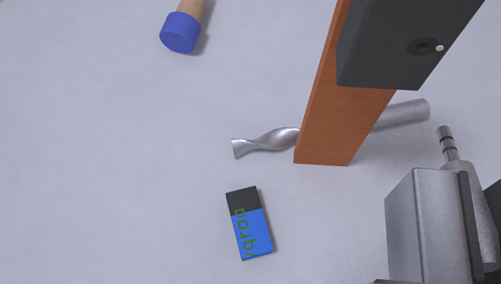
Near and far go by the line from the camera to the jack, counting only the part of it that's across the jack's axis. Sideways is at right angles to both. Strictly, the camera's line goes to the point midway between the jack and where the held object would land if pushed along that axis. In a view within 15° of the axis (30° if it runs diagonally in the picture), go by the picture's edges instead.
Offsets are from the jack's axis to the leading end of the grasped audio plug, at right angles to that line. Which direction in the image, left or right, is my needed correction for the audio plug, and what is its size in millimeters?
Left, 2.6 mm

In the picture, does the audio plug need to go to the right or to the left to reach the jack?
It needs to go to the left.

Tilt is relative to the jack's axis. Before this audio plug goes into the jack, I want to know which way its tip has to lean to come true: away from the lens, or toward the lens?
Toward the lens

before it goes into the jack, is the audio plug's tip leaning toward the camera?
no

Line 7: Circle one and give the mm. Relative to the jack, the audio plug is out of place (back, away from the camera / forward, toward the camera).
Back, away from the camera, 8.9 mm

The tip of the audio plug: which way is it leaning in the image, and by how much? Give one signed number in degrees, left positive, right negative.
7°

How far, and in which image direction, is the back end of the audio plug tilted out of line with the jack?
7° to the right

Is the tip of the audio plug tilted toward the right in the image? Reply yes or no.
no
